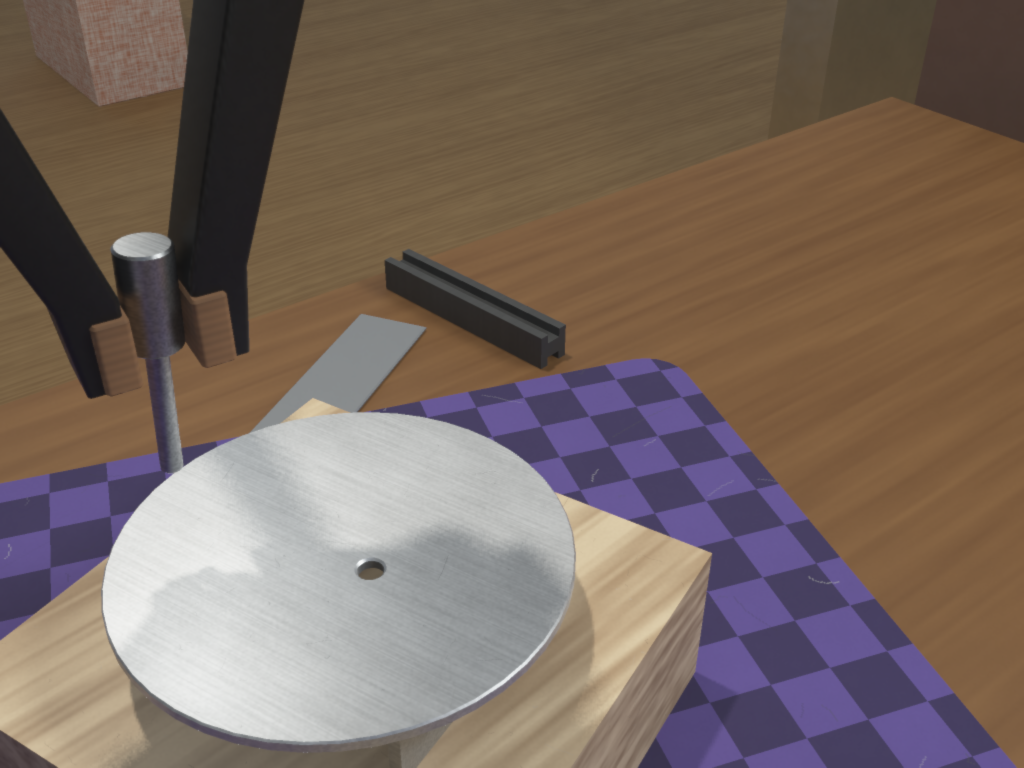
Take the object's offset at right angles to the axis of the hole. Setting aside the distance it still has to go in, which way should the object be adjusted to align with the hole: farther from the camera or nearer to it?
Nearer
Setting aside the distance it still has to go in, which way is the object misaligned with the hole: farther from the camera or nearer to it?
Farther
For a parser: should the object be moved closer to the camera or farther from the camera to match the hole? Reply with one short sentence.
It should be moved closer to the camera.
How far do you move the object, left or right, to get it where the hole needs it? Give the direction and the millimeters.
36 mm right
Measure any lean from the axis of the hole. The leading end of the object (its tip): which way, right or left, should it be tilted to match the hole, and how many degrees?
Right, 4°
